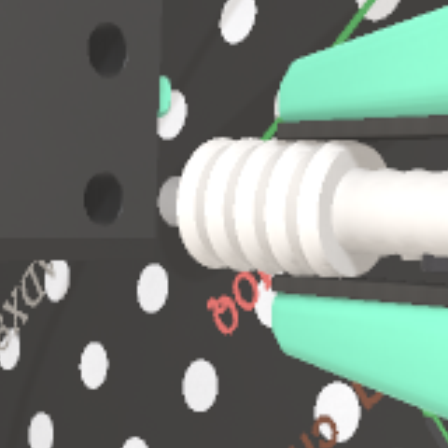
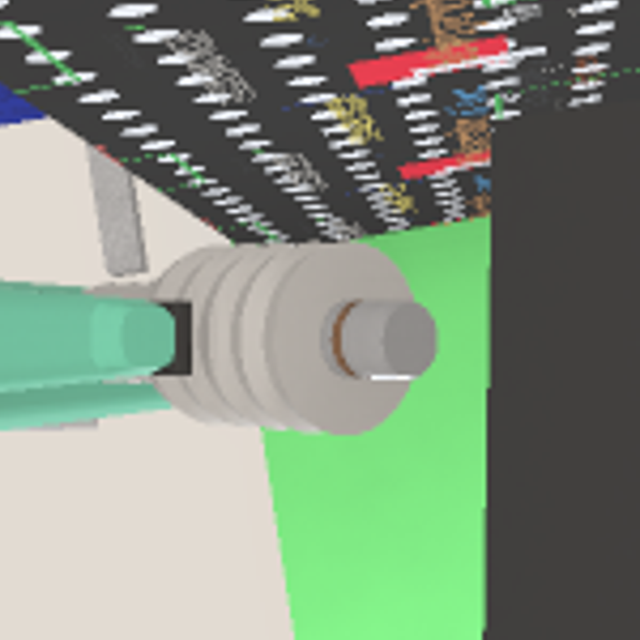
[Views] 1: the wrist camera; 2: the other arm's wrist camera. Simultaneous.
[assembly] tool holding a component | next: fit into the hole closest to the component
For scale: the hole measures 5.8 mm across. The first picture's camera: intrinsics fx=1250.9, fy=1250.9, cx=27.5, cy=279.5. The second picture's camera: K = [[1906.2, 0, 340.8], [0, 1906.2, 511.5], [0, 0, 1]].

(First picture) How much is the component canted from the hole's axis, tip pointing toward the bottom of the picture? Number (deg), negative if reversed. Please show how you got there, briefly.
Tip at (174, 201)
20 mm back along its center line: (341, 209)
If it were straight, that would be at (338, 204)
The difference has a component of 5.8 px toward the bottom of the picture
At about 11.13 px/mm, that's 5.8 / 11.13 = 0.5 mm
Its tail end leans asin(0.5 / 20) = 1° that way, so its tip points toward the top of the picture
So: -1
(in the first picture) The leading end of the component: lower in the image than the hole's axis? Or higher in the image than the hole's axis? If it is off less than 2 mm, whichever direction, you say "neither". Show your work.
Tip at (174, 201), hole at (104, 199)
Gap along the axis ≈ 11.6 mm
Pushed straight in, it lands at (96, 199)
Its miss has a component of 0.6 px toward the bottom of the picture
Scale that way ≈ 9.16 px/mm
Offset = 0.6 / 9.16 = 0.1 mm
So: neither
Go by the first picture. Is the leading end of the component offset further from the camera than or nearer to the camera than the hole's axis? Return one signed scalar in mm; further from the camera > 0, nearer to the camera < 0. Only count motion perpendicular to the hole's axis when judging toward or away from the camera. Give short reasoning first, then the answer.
The first picture: tip at (174, 201), hole at (104, 199)
The second picture: tip at (410, 340), hole at (542, 318)
Let g be the gap along the axis, d the offset away from the first picture's camera, and s the offset downward in the first picture
s ≈ 0.1 mm
In the first picture it looks 7.2 mm out along the axis: 0.69 g + 0.72 d = 7.2
In the second picture it looks 1.1 mm across the axis (down is positive): -1.0 d - 0.06 s = 1.1
Solving: g = 11.6 mm, d = -1.1 mm
So: -1.1
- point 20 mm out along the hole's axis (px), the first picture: (245, 201)
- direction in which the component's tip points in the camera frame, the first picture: [-0.67, -0.09, 0.74]
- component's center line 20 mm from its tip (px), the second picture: (220, 335)
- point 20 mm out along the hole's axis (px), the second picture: (329, 324)
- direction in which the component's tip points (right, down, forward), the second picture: [0.66, 0.09, -0.75]
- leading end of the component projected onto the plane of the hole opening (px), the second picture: (541, 338)
